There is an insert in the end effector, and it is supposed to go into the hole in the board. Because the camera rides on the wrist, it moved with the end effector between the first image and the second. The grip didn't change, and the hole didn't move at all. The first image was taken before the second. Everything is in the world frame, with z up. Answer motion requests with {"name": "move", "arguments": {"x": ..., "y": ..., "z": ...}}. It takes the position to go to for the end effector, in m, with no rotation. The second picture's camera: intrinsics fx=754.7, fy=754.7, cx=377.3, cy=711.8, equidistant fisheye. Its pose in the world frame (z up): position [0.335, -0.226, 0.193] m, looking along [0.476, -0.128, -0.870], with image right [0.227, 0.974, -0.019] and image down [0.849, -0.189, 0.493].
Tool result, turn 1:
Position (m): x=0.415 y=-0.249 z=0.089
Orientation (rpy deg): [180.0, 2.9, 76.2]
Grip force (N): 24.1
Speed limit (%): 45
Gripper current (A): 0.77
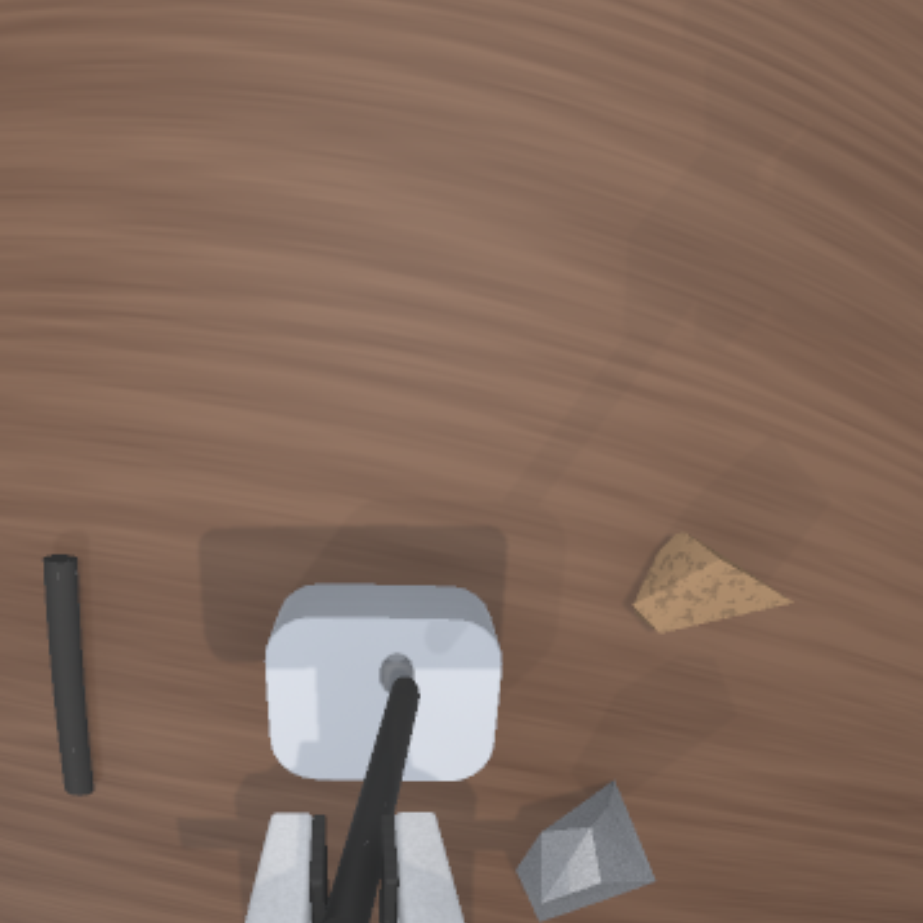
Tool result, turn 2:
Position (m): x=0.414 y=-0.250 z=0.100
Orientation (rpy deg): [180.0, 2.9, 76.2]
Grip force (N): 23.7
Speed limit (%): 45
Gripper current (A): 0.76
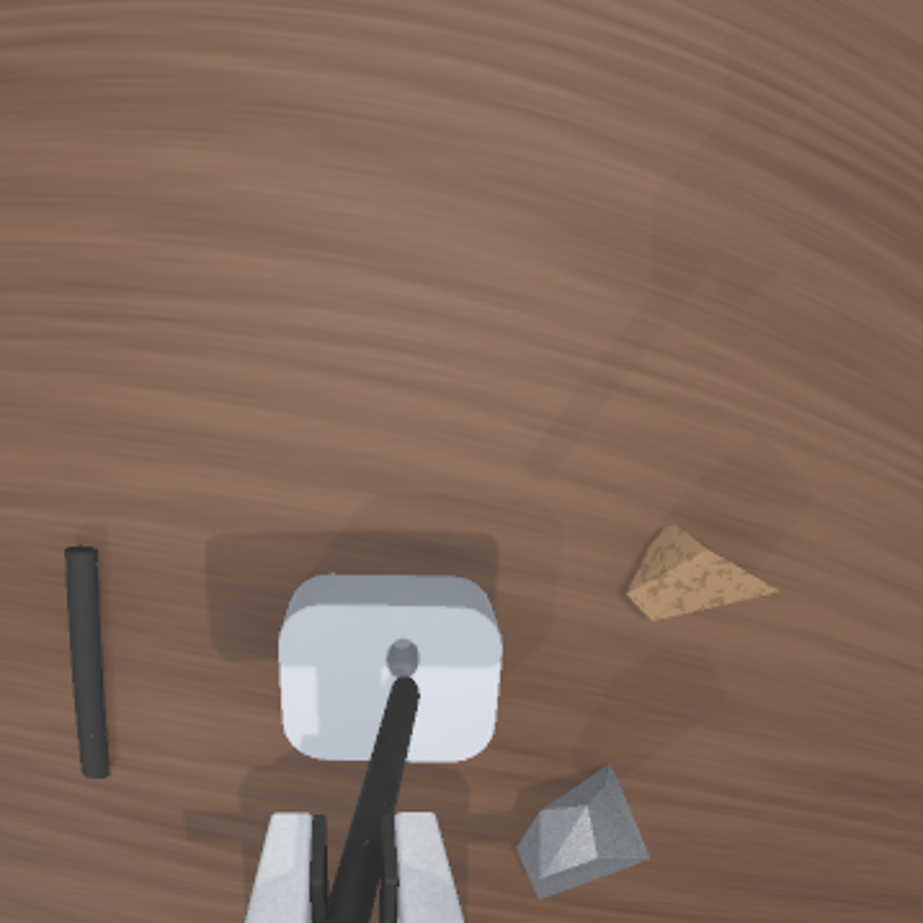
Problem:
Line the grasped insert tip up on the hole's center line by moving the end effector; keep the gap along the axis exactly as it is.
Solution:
{"name": "move", "arguments": {"x": 0.415, "y": -0.250, "z": 0.100}}

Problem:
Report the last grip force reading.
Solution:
23.7 N

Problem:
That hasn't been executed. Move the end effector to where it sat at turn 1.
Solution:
{"name": "move", "arguments": {"x": 0.415, "y": -0.249, "z": 0.089}}

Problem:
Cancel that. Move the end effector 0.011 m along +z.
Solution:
{"name": "move", "arguments": {"x": 0.414, "y": -0.250, "z": 0.111}}
